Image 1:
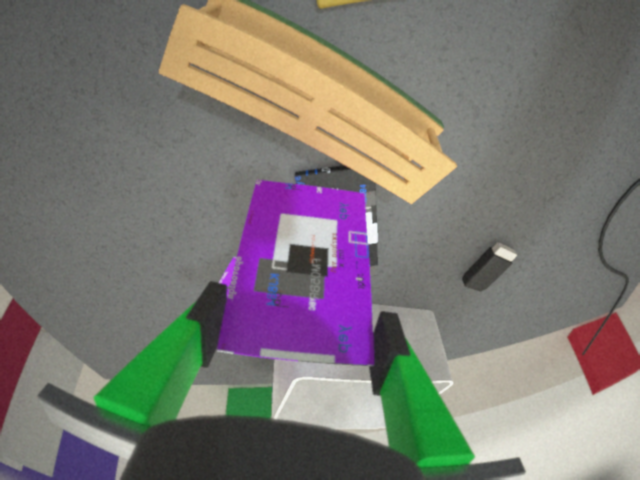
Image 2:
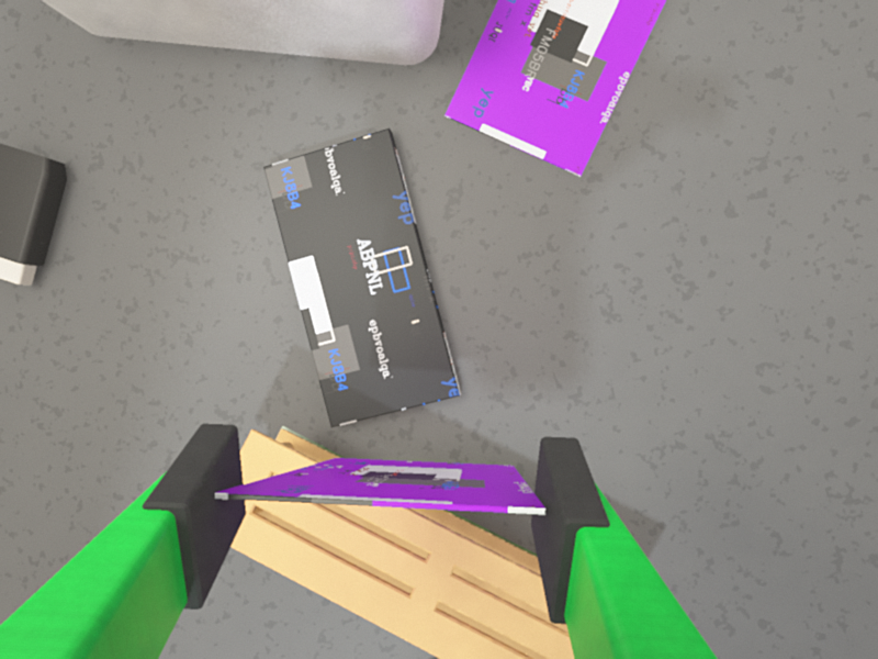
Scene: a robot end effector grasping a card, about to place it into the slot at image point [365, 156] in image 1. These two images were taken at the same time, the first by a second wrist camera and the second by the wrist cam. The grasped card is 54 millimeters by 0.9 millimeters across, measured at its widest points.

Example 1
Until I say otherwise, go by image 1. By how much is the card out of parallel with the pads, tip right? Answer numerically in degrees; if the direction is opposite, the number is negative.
-4
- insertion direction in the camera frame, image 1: [0.08, -0.79, 0.61]
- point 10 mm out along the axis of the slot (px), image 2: (341,521)
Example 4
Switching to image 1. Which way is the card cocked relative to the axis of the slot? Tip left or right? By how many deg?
left, 2°
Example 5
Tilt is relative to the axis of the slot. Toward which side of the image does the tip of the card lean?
Left
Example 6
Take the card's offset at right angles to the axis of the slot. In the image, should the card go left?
No
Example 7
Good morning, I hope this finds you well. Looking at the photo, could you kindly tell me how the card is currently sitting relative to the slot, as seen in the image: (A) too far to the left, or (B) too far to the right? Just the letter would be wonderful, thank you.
A
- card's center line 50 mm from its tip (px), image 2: (403,480)
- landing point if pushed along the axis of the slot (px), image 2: (424,461)
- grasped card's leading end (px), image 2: (423,463)
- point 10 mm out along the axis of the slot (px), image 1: (365,169)
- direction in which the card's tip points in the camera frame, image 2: [0.07, 0.16, 0.99]
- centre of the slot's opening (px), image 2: (347,516)
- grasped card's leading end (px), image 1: (310,186)
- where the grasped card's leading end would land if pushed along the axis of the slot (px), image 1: (312,175)
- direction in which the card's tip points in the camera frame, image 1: [0.04, -0.78, 0.62]
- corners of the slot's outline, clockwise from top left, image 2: (271,472), (429,553), (425,561), (268,479)
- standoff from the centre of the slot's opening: 8.1 mm
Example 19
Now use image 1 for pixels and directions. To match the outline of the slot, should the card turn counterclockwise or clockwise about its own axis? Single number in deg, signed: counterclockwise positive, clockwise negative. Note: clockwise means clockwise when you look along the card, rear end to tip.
-24
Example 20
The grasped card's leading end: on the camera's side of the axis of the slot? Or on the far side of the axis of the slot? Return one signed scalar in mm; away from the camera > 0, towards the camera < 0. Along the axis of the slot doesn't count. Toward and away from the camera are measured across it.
14.5
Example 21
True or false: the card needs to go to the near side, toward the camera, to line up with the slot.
True
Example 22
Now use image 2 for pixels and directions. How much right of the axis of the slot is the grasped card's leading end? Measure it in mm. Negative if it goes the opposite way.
24.0
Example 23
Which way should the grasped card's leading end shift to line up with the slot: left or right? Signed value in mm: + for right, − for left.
-24.0
